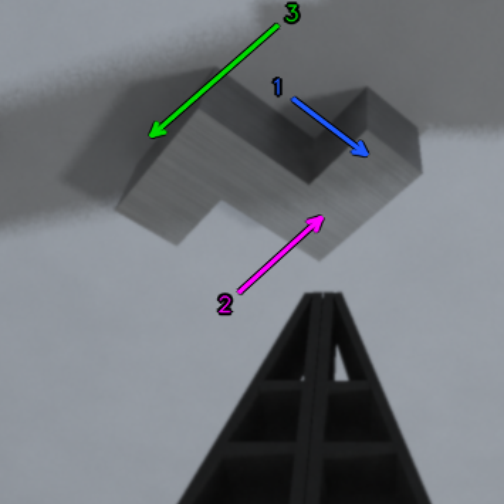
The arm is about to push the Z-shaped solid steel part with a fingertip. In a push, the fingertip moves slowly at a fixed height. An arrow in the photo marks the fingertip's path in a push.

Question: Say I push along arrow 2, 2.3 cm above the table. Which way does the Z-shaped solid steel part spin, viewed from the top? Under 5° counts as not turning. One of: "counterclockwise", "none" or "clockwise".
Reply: counterclockwise
